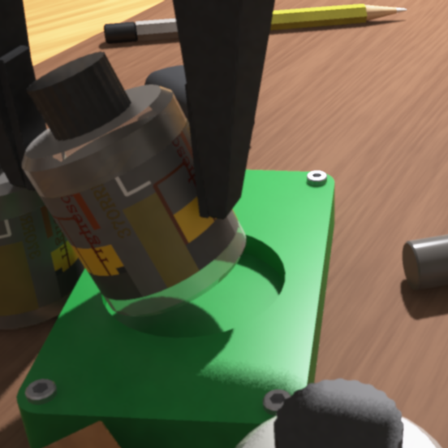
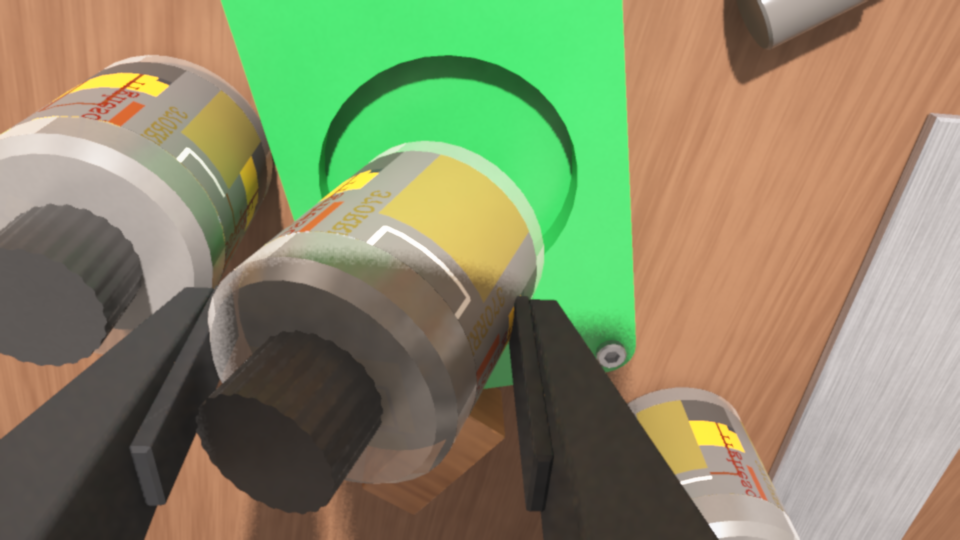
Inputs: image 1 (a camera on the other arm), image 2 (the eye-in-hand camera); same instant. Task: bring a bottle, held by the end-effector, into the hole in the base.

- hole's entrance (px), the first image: [194, 278]
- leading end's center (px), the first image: [180, 273]
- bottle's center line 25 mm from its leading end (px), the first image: [132, 187]
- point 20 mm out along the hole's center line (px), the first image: [186, 211]
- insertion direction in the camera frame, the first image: [-0.01, 0.83, 0.55]
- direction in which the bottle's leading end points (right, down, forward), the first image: [0.36, 0.82, 0.45]
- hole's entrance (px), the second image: [449, 185]
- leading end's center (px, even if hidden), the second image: [447, 235]
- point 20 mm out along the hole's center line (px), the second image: [447, 240]
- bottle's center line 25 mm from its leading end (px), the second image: [383, 312]
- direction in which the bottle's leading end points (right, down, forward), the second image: [0.35, -0.50, 0.79]
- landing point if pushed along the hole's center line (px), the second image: [447, 219]
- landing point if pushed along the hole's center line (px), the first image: [183, 293]

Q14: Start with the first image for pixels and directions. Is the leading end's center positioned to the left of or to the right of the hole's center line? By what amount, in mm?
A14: 3 mm left

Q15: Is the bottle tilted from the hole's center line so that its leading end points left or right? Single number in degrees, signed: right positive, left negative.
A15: 20

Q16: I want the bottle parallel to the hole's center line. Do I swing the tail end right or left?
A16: right

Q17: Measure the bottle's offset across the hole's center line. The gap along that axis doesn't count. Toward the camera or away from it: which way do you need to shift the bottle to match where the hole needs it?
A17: Away

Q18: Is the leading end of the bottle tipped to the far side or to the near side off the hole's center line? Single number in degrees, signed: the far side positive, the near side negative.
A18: -9

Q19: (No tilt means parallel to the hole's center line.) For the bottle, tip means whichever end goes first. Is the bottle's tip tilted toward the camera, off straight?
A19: Yes.

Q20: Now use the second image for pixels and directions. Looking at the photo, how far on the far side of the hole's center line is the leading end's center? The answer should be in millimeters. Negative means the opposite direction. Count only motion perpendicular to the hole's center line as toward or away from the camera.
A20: 7

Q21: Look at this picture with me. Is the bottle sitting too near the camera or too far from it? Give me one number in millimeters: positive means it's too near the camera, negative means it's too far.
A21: -7 mm
